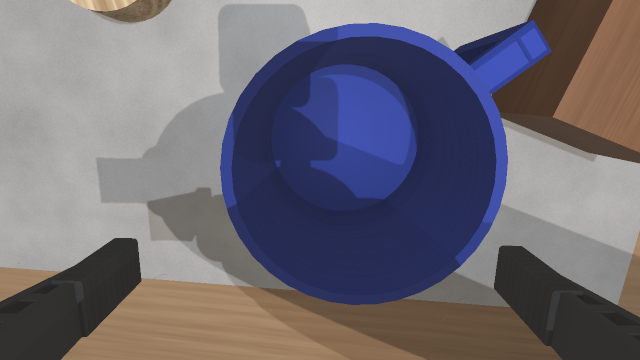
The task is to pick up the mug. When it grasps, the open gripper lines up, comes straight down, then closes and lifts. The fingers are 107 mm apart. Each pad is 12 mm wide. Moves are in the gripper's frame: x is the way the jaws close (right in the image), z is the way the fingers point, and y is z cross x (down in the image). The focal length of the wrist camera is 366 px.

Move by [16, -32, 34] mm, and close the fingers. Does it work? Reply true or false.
true
